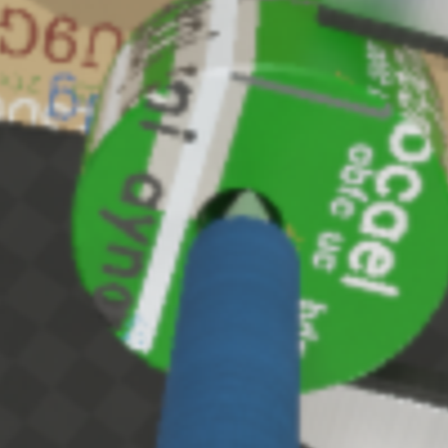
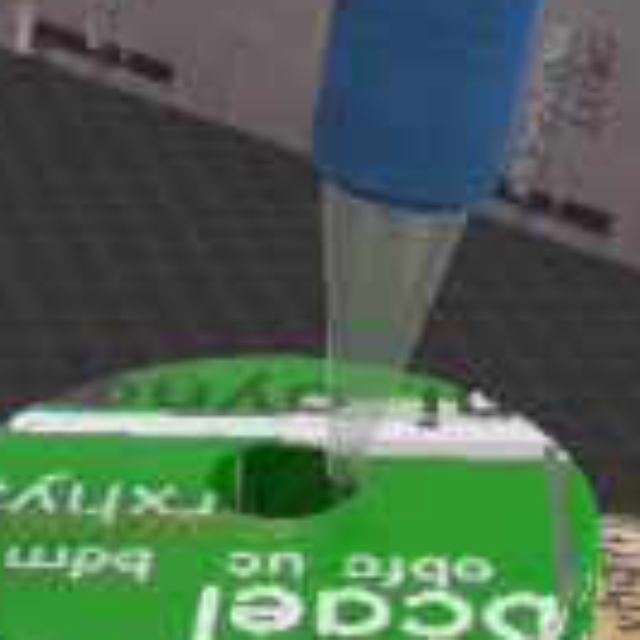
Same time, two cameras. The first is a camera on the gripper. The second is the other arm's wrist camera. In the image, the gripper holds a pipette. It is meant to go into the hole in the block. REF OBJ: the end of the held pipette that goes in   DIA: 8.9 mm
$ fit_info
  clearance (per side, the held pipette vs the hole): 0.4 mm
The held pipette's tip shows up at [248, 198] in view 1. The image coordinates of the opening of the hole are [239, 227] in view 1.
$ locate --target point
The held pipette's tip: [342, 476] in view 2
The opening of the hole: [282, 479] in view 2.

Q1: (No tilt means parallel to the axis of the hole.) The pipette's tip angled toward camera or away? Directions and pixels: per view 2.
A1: toward

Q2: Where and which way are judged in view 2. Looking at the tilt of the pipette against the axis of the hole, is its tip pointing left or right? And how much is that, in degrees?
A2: 10 degrees left

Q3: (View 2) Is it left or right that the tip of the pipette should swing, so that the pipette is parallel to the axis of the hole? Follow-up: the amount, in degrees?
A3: 10 degrees right
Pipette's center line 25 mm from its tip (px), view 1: [241, 288]
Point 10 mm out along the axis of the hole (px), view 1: [235, 276]
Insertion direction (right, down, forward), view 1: [0.04, -0.56, 0.83]
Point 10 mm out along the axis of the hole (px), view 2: [280, 334]
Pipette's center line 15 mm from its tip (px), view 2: [385, 253]
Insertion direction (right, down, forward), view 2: [0.01, 0.87, 0.50]
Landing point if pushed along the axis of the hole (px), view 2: [342, 481]
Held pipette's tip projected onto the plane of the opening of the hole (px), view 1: [248, 197]
